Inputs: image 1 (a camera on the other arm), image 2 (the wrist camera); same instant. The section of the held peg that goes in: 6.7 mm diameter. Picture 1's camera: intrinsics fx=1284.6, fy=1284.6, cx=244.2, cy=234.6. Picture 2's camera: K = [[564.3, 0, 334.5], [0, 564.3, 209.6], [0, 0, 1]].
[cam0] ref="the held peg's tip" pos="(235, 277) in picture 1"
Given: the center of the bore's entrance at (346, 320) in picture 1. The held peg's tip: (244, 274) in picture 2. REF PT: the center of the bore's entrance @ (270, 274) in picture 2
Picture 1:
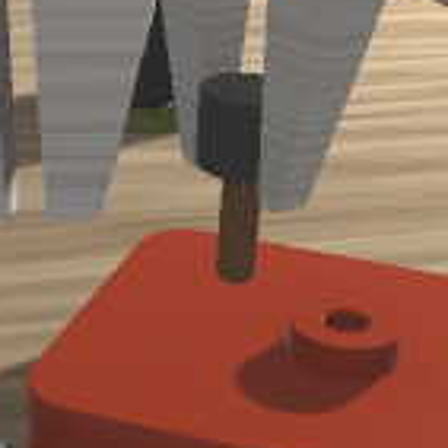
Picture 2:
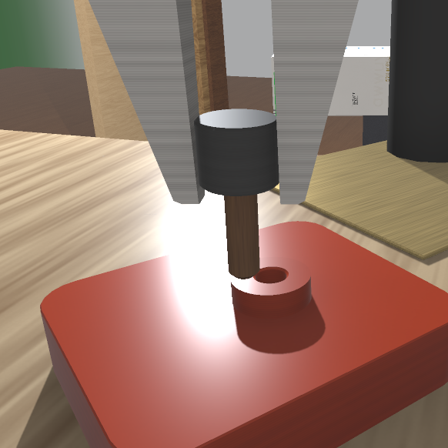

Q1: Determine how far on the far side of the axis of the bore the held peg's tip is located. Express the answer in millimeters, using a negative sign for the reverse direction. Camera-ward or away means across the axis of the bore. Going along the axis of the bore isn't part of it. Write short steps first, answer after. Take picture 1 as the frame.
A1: Picture 1: tip at (235, 277), bore at (346, 320)
Picture 2: tip at (244, 274), bore at (270, 274)
Let g be the gap along the axis, d the offset away from picture 1's camera, and s the offset to the right in picture 1
s ≈ -20.5 mm
In picture 1 it looks 4.8 mm out along the axis: 0.89 g + 0.46 d + 0.02 s = 4.8
In picture 2 it looks -5.6 mm across the axis (right is positive): -0.65 d + 0.76 s = -5.6
Solving: g = 13.8 mm, d = -15.4 mm
Final answer: -15.4
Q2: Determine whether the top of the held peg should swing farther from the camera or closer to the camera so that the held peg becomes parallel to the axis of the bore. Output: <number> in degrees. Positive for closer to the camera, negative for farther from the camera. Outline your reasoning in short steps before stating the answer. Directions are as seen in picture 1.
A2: If it were straight, the held peg would be seen about 64° from end-on
It's seen about 62° from end-on
Its top leans 64 - 62 = 2° closer to the camera, so its tip points farther from the camera
Final answer: -2
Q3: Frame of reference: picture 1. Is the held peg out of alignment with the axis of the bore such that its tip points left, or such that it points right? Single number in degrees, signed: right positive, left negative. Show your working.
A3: Tip at (235, 277)
30 mm back along its center line: (247, 113)
If it were straight, that would be at (248, 111)
The difference has a component of 0.5 px left
At about 6.21 px/mm, that's 0.5 / 6.21 = 0.1 mm
Its top leans asin(0.1 / 30) = 0° that way
Final answer: 0
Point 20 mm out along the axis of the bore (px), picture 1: (358, 221)
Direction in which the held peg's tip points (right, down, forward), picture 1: [-0.07, 0.89, 0.44]
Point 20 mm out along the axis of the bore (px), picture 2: (267, 204)
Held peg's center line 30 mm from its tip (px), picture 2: (238, 139)
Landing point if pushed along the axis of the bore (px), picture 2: (248, 328)
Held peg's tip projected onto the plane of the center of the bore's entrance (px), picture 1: (229, 348)
